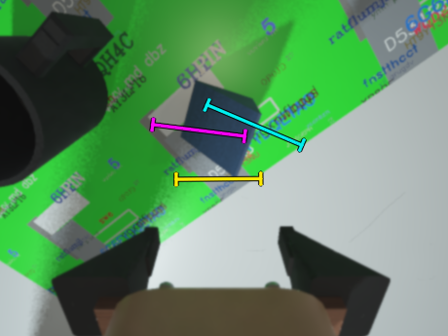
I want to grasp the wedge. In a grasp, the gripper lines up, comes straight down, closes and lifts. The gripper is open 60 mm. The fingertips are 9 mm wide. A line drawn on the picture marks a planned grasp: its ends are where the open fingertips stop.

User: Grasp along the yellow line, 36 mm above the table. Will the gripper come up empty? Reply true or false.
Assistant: true
